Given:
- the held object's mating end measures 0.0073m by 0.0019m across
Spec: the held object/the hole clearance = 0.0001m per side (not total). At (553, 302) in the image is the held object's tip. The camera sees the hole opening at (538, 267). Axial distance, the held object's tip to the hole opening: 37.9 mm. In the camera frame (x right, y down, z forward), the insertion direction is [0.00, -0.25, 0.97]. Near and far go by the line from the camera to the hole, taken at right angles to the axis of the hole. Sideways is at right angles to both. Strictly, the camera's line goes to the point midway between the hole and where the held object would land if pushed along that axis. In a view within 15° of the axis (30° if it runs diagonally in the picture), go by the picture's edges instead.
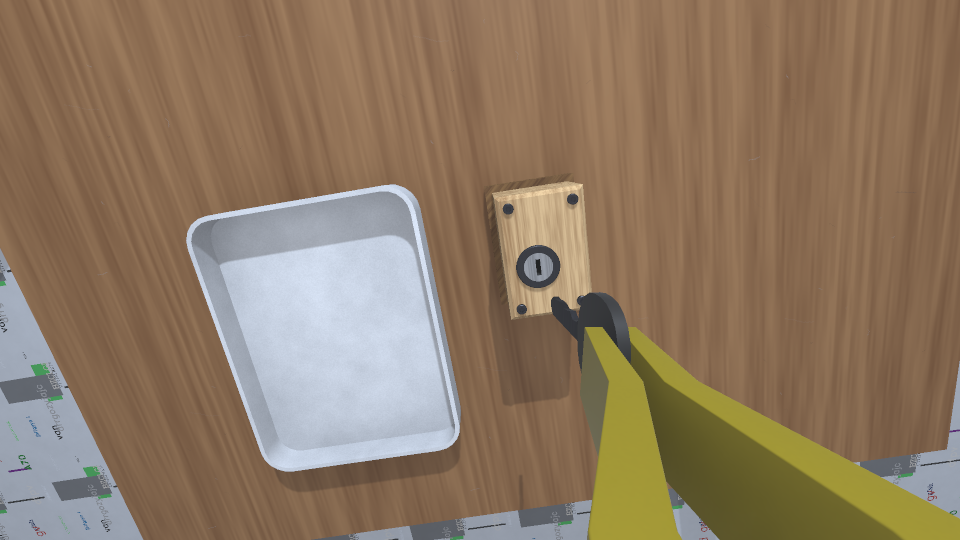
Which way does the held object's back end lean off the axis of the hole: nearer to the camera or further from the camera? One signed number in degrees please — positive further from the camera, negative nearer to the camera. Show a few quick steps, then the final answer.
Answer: If it were straight, the held object would be seen about 22° from end-on
It's seen about 21° from end-on
Its back end leans 22 - 21 = 1° nearer to the camera, so its tip points further from the camera
So: -1
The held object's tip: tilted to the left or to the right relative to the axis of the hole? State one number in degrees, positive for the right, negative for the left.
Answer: -7
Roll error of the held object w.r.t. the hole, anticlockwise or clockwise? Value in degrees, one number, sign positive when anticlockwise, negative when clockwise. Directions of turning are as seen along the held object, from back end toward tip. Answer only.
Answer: -9
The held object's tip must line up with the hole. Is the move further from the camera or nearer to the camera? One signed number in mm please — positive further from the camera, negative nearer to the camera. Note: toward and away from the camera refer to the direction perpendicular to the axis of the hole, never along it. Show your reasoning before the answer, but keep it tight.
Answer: Tip at (553, 302), hole at (538, 267)
Gap along the axis ≈ 37.9 mm
Pushed straight in, it lands at (538, 274)
Its miss has a component of 6.7 px further from the camera
Scale that way ≈ 2.11 px/mm
Offset = 6.7 / 2.11 = 3.2 mm
So: -3.2
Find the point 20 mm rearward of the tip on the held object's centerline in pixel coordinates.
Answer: (570, 318)
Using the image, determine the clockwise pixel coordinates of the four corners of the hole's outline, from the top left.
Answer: (535, 259), (539, 258), (541, 274), (537, 275)
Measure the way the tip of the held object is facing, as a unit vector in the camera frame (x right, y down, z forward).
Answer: [-0.08, -0.17, 0.98]
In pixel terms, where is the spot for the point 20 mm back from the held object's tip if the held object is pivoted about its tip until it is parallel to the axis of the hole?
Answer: (564, 323)
